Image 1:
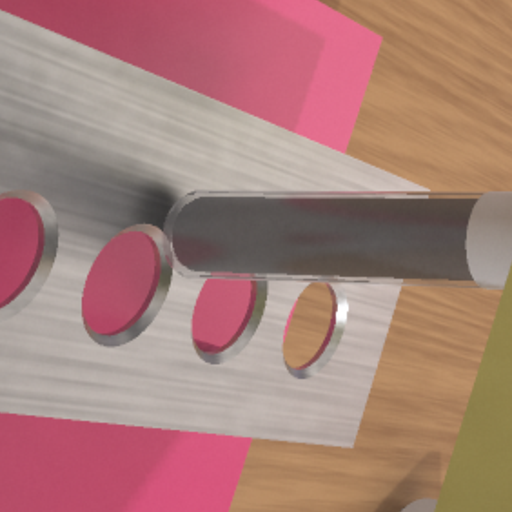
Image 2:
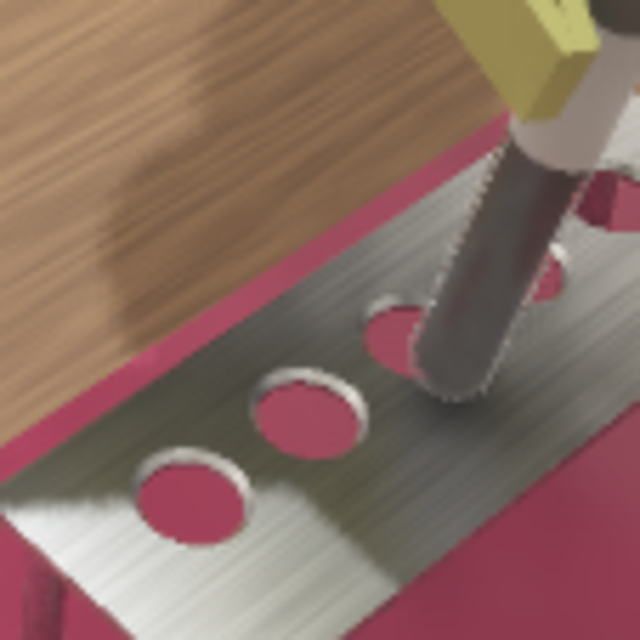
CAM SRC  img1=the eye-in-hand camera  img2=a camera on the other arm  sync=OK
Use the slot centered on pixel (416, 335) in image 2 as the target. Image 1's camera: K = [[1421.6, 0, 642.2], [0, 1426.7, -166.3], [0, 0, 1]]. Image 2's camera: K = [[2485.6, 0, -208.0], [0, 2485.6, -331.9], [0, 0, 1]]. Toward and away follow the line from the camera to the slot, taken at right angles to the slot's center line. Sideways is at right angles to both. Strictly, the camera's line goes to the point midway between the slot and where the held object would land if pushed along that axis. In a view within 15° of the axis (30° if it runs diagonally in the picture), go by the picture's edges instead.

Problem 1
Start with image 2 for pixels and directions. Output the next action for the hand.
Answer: Swing the gripped test tube's back end 9.7° to the left and 4.1° further from the camera, pivoting on its tip. Shift the gripped test tube 4 mm to the left and 7 mm further from the camera. Then push it straight in.
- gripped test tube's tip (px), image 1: (189, 233)
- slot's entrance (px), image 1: (129, 284)
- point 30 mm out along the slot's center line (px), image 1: (336, 347)
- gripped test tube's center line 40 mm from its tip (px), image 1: (481, 239)
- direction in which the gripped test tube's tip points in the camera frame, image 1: [-0.92, 0.09, 0.39]
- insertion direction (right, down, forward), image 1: [-0.90, -0.08, 0.44]
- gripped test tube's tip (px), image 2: (446, 368)
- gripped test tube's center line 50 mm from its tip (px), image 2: (582, 78)
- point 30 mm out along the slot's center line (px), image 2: (447, 146)
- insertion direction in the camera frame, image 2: [0.01, 0.86, 0.51]
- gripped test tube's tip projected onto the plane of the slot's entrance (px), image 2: (443, 384)
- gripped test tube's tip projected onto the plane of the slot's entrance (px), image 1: (172, 229)

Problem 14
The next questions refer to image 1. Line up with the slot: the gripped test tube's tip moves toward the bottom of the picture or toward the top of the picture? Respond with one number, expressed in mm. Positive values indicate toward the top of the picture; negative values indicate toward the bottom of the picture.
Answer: -7
